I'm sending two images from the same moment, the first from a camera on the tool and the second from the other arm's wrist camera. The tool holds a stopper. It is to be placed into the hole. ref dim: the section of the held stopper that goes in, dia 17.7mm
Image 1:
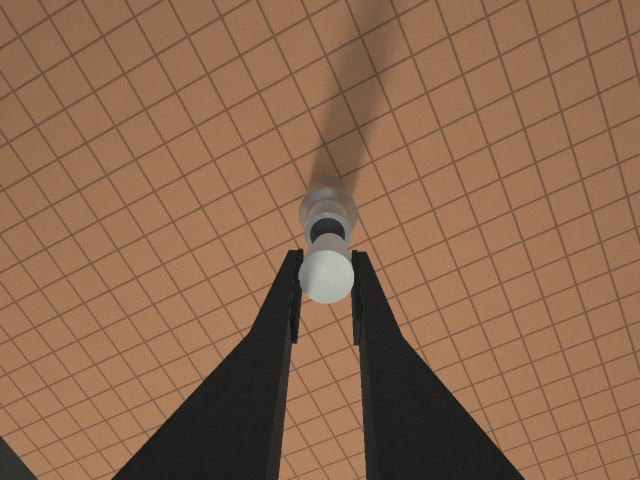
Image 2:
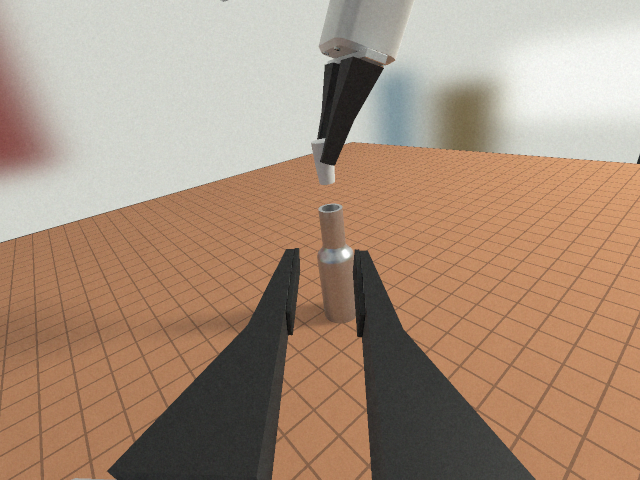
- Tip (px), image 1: (329, 249)
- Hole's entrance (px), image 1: (327, 235)
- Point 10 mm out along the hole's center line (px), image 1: (327, 240)
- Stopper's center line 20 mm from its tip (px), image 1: (328, 262)
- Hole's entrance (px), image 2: (330, 207)
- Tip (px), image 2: (327, 182)
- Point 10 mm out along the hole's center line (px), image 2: (329, 198)
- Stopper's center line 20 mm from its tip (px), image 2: (324, 161)
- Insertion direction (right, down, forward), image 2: [0.11, 0.89, 0.44]
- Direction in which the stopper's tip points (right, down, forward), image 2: [0.15, 0.87, 0.47]
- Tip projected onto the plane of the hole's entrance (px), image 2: (330, 207)
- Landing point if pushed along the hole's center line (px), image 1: (329, 235)
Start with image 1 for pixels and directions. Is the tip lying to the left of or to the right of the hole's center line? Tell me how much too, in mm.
1 mm right
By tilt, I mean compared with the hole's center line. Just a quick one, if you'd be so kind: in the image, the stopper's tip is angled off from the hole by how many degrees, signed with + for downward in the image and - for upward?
+3°
